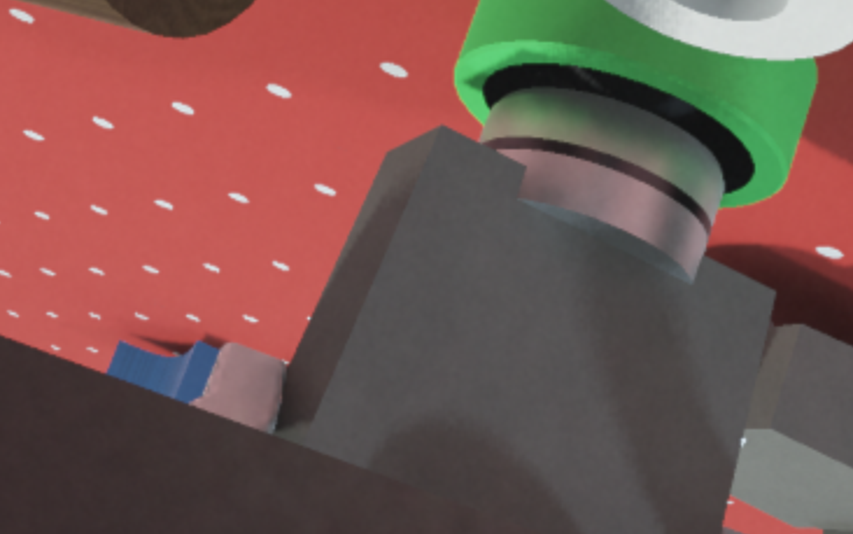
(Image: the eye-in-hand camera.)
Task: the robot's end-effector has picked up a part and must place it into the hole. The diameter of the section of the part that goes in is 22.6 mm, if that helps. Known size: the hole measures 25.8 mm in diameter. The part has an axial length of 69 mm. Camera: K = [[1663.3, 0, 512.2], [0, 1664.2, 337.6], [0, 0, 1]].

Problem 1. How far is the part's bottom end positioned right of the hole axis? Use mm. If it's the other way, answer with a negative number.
-0.4
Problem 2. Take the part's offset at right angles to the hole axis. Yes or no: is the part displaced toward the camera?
No
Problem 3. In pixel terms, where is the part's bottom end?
[608, 144]
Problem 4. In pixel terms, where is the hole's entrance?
[617, 133]
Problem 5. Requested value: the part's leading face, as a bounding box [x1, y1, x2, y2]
[497, 87, 721, 196]
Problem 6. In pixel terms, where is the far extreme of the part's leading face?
[595, 182]
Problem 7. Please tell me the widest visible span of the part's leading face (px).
234 px
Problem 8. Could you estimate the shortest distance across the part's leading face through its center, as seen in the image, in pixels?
84 px
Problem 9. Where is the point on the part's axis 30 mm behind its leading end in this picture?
[504, 451]
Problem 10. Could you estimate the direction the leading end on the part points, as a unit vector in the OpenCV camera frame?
[0.32, -0.92, 0.24]
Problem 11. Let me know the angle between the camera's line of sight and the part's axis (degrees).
69°
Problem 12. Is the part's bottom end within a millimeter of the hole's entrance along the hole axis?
yes
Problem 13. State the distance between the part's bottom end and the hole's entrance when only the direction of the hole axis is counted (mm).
0.4 mm
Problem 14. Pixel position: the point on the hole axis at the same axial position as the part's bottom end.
[615, 137]
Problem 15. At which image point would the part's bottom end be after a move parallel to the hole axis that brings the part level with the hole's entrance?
[609, 140]
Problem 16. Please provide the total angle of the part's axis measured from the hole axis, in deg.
0°
